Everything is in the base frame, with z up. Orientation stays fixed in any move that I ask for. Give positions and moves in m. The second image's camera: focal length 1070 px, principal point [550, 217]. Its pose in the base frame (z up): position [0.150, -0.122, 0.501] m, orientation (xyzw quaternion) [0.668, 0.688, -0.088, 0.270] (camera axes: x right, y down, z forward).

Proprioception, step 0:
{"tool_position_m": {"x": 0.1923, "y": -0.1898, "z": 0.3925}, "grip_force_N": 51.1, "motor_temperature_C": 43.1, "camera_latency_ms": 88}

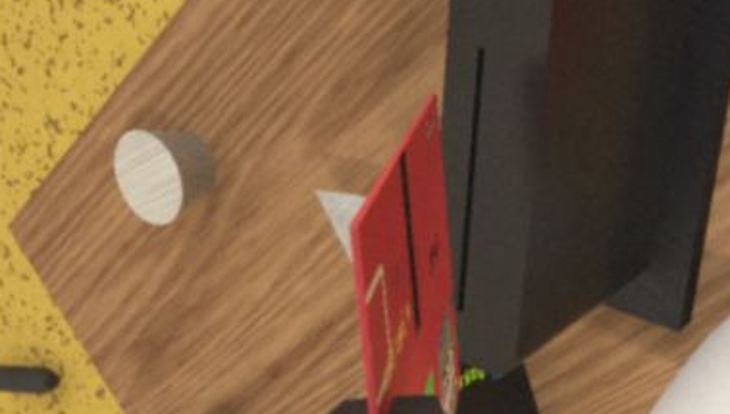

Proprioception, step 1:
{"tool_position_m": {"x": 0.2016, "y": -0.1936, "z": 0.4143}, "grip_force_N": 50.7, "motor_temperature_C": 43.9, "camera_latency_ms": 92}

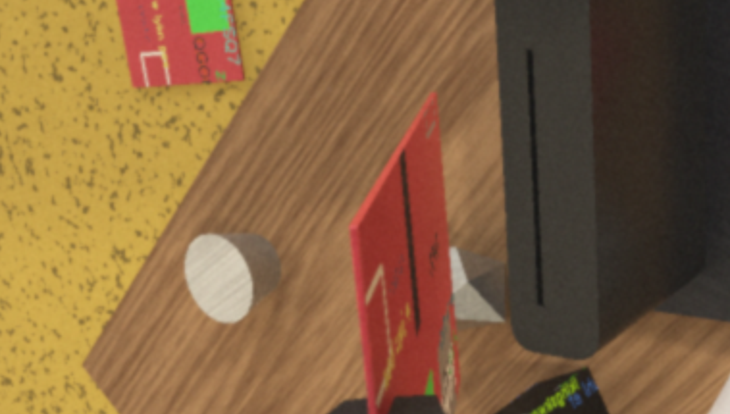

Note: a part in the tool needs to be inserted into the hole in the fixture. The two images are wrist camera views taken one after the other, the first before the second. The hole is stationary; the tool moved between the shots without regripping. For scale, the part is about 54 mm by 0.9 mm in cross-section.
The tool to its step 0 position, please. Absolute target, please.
{"x": 0.1923, "y": -0.1898, "z": 0.3925}
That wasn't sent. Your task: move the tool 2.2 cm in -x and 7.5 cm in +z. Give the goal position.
{"x": 0.1796, "y": -0.1936, "z": 0.4893}
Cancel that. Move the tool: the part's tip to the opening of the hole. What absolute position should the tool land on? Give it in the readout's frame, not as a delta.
{"x": 0.1988, "y": -0.1959, "z": 0.3786}
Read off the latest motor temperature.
43.9 C
